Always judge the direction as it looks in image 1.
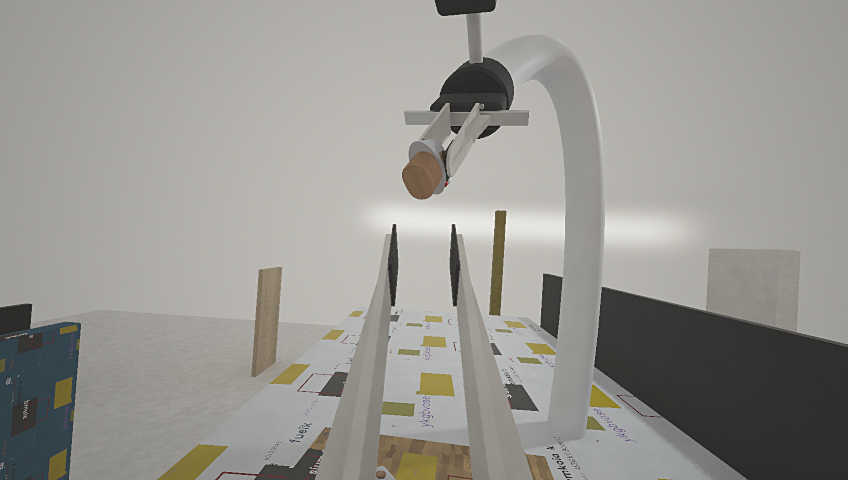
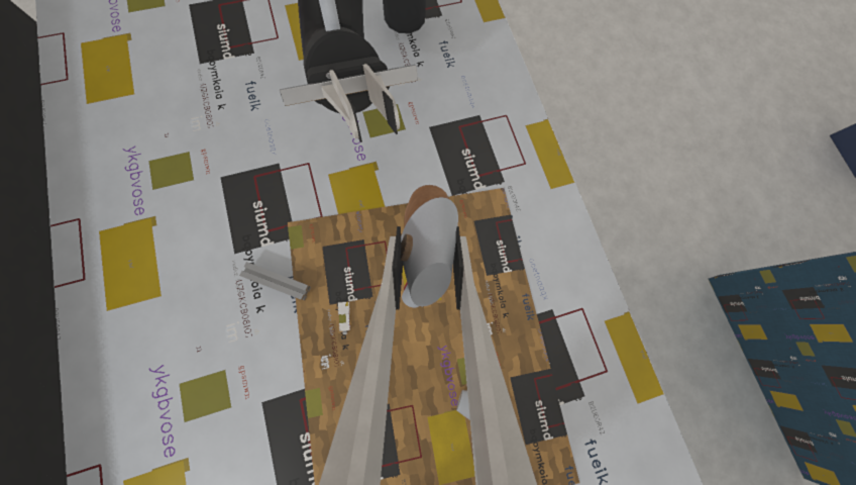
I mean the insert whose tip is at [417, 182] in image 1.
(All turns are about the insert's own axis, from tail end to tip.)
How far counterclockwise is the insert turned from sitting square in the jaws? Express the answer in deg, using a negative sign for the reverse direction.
21
